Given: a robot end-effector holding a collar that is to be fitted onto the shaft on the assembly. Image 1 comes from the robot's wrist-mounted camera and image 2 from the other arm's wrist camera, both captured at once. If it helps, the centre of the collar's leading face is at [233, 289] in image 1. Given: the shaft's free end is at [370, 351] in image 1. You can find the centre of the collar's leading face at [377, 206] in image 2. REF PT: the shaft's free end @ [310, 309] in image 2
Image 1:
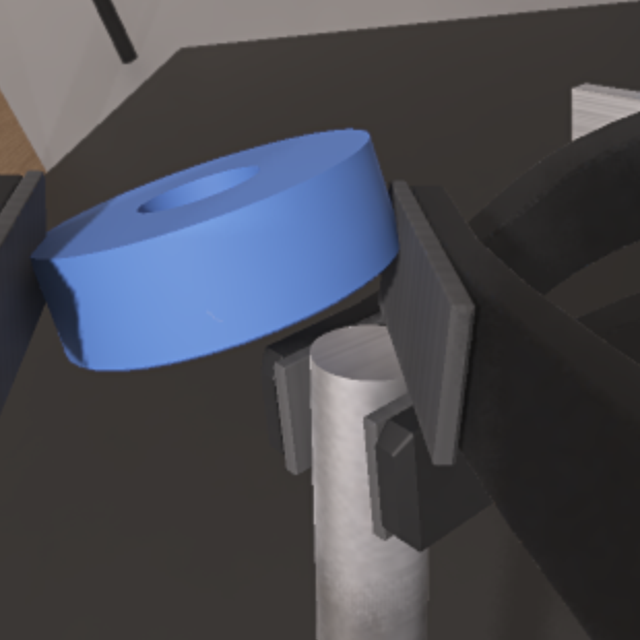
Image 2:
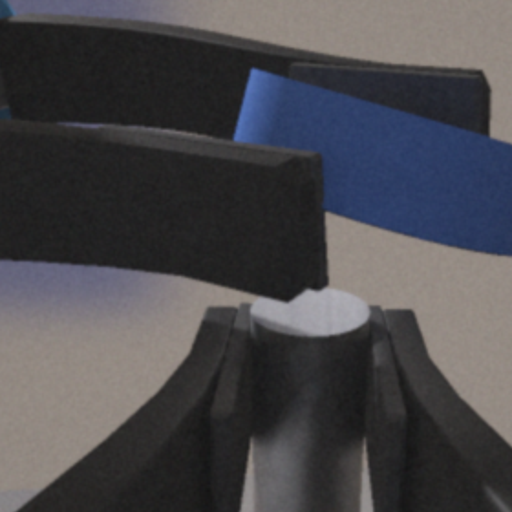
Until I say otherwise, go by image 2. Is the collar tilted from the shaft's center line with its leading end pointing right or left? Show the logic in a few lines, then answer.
Leading end at [377, 206]
10 mm back along its center line: [399, 134]
If it were straight, that would be at [380, 132]
The difference has a component of 19.0 px right
At about 7.66 px/mm, that's 19.0 / 7.66 = 2.5 mm
Its tail end leans asin(2.5 / 10) = 14° that way, so its leading end points left
Answer: left

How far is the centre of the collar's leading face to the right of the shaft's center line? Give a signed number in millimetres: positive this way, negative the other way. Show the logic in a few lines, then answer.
Leading end at [377, 206], shaft at [310, 309]
Gap along the axis ≈ 9.2 mm
Pushed straight on, it lands at [374, 270]
Its miss has a component of 62.5 px right
Scale that way ≈ 7.63 px/mm
Offset = 62.5 / 7.63 = 8.2 mm
Answer: 8.2

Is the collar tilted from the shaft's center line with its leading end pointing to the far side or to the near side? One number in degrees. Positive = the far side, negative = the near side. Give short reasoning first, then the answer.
If it were straight, the collar would be seen about 73° from end-on
It's seen about 84° from end-on
Its tail end leans 84 - 73 = 11° to the far side, so its leading end points to the near side
Answer: -11

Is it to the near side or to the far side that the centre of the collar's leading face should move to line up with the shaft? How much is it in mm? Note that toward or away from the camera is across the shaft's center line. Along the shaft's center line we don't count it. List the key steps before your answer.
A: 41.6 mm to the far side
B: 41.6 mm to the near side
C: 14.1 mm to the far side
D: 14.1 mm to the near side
Image 2: leading end at [377, 206], shaft at [310, 309]
Image 1: leading end at [233, 289], shaft at [370, 351]
Let g be the gap along the axis, d the offset away from image 2's camera, and s the offset to the right in image 2
s ≈ 8.2 mm
In image 2 it looks 14.0 mm out along the axis: 0.91 g + 0.41 d - 0.02 s = 14.0
In image 1 it looks -16.0 mm across the axis (right is positive): -0.77 d - 0.63 s = -16.0
Solving: g = 9.2 mm, d = 14.1 mm
Answer: D
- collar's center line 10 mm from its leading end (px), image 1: [206, 211]
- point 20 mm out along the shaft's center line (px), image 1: [369, 195]
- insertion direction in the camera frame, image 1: [0.04, 0.95, 0.29]
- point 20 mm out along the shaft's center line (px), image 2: [312, 150]
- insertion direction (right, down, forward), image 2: [-0.02, 0.92, 0.39]
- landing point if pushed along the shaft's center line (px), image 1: [237, 359]

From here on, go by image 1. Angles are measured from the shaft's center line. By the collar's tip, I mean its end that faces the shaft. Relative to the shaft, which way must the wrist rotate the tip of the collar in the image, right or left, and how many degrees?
Left, 16 degrees
